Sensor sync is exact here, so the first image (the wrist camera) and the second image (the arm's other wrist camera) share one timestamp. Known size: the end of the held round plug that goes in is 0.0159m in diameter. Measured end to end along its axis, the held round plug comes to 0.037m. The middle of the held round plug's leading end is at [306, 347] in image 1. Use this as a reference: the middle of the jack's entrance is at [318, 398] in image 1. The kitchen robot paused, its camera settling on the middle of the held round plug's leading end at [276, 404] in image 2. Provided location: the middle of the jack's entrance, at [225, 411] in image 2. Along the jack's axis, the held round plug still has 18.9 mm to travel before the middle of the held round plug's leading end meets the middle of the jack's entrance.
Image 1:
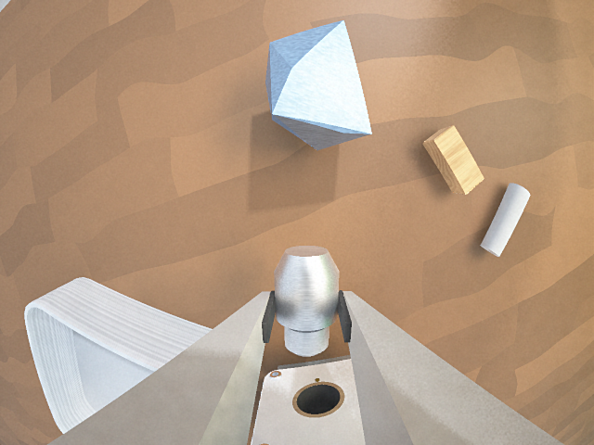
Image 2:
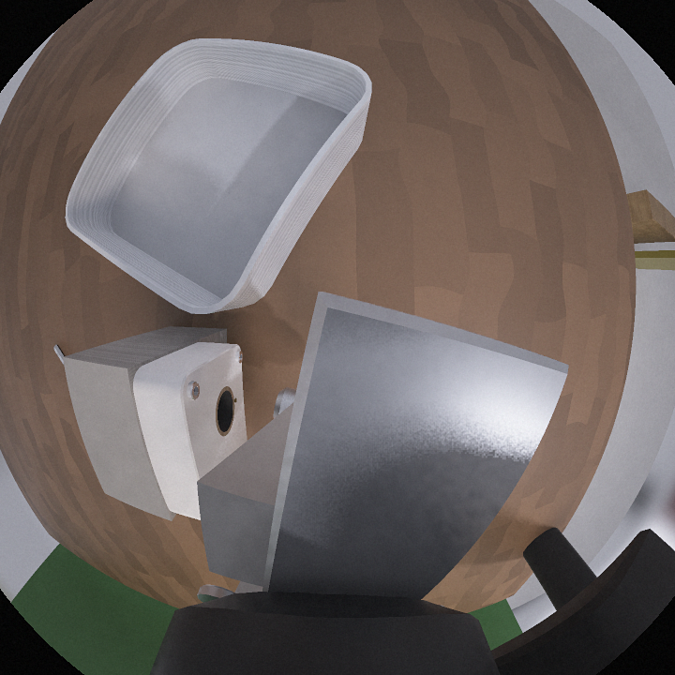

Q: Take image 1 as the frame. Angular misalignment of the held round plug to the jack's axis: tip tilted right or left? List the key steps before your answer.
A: Tip at [306, 347]
30 mm back along its center line: [306, 272]
If it were straight, that would be at [289, 273]
The difference has a component of 16.5 px right
At about 3.05 px/mm, that's 16.5 / 3.05 = 5.4 mm
Its rear end leans asin(5.4 / 30) = 10° that way, so its tip points left
Final answer: Left
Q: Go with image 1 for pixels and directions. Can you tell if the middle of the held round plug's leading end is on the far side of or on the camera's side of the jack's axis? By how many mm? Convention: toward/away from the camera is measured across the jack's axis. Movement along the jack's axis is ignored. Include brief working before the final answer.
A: Image 1: tip at [306, 347], jack at [318, 398]
Image 2: tip at [276, 404], jack at [225, 411]
Let g be the gap along the axis, d the offset away from image 1's camera, and s the offset to the right in image 1
s ≈ 0.2 mm
In image 1 it looks 19.6 mm out along the axis: 0.71 g + 0.71 d = 19.6
In image 2 it looks 20.2 mm out along the axis: 0.93 g + 0.31 d + 0.22 s = 20.2
Solving: g = 18.7 mm, d = 8.9 mm
Final answer: 8.9 mm to the far side
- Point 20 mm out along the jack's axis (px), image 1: [308, 359]
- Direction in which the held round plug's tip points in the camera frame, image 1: [0.01, 0.99, 0.16]
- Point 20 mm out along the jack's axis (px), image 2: [275, 416]
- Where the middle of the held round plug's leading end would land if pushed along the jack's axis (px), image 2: [233, 400]
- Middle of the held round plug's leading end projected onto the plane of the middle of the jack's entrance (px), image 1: [315, 384]
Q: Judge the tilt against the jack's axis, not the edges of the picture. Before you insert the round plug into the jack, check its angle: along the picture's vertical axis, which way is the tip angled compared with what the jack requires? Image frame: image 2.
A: Up
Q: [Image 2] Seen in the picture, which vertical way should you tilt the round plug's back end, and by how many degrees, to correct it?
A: Up, 9°
